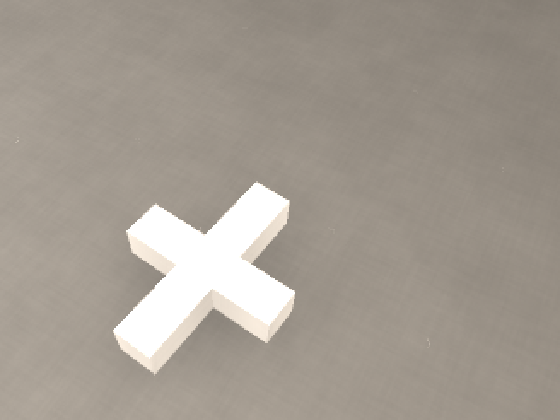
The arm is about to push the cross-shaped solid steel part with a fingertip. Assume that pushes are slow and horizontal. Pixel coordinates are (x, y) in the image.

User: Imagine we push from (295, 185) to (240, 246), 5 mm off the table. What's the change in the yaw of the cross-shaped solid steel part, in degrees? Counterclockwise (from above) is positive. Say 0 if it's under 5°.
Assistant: 0
